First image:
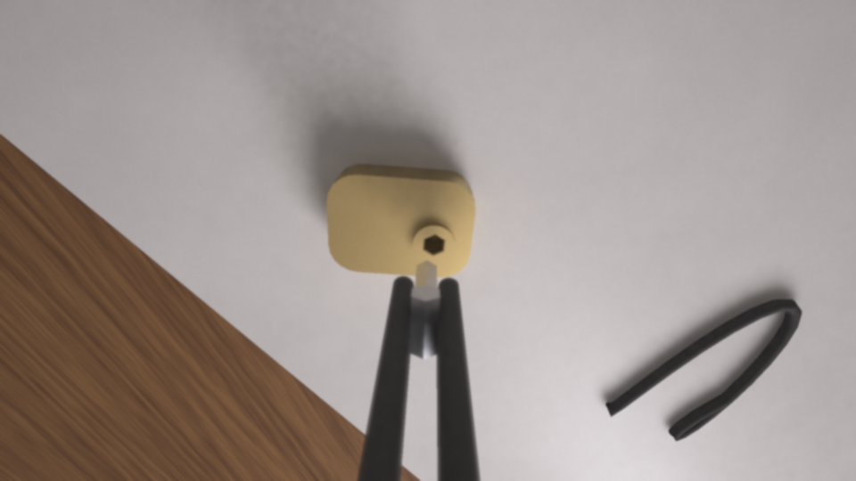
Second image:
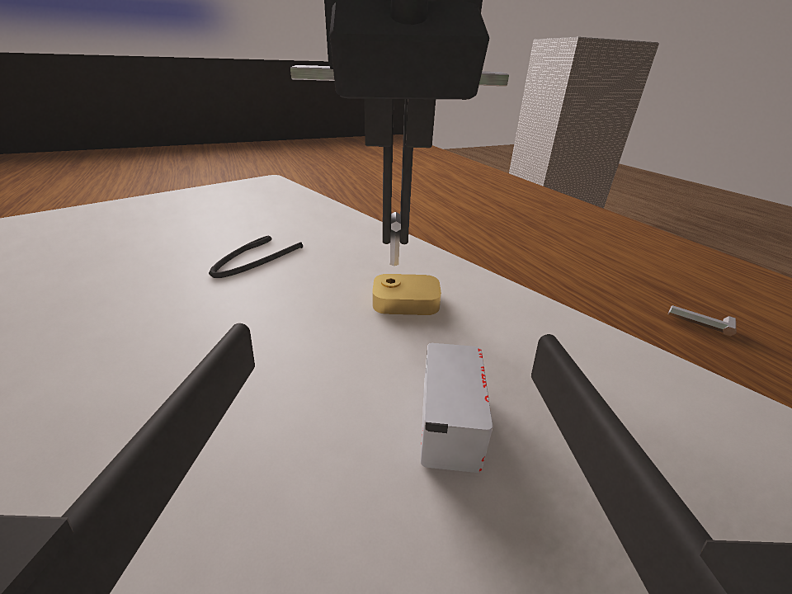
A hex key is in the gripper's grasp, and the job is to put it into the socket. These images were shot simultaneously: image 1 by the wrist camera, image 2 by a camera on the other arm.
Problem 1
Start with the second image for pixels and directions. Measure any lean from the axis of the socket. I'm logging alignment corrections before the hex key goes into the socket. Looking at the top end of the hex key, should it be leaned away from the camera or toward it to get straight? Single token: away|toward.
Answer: away

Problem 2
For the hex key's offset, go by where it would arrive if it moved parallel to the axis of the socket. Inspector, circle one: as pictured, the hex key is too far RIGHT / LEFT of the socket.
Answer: Right

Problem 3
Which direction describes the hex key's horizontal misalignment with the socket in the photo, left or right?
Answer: Right

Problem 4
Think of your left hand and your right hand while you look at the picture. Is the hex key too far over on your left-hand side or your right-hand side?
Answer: It's too far over on the right-hand side.

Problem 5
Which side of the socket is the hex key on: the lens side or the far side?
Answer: the far side

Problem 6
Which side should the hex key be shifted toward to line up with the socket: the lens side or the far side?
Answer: the lens side

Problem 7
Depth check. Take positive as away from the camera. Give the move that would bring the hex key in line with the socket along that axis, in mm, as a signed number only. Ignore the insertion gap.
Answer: -2.5
